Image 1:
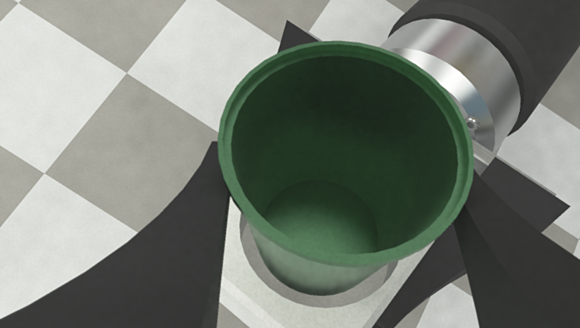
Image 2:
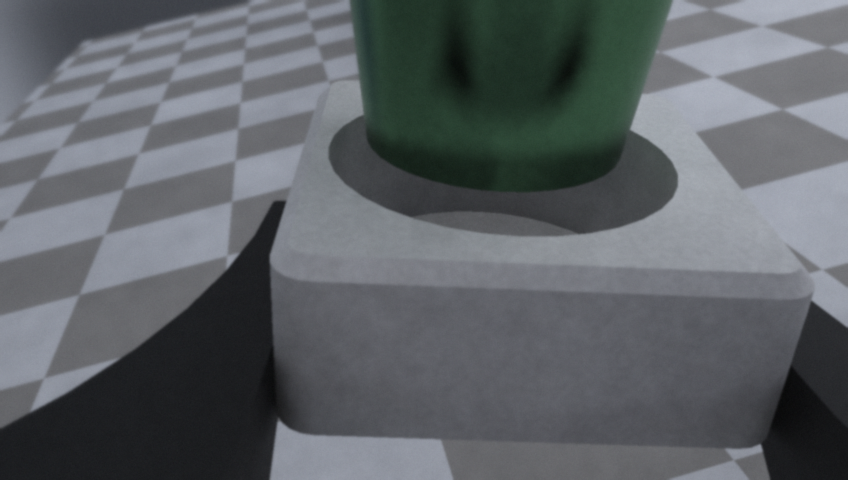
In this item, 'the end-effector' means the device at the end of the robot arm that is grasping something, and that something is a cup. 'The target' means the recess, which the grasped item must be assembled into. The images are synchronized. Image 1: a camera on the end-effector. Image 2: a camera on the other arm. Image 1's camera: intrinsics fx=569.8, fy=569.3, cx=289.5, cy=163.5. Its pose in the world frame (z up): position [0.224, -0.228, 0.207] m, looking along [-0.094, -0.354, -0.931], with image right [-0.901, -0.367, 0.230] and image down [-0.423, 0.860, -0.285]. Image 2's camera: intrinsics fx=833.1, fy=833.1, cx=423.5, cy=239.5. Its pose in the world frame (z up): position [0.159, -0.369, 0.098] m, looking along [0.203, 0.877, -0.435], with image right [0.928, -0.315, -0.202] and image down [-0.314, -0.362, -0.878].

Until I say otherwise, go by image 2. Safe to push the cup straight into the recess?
Yes. It's lined up and straight, so slide it straight in.
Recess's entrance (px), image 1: (322, 225)
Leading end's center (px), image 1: (318, 234)
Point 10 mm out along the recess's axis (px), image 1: (326, 211)
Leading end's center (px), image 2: (492, 137)
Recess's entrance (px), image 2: (501, 154)
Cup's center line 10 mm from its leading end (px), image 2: (499, 64)
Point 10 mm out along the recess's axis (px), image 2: (509, 80)
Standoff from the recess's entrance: 1.1 mm
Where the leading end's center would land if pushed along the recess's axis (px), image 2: (492, 145)
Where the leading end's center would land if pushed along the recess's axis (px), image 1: (318, 235)
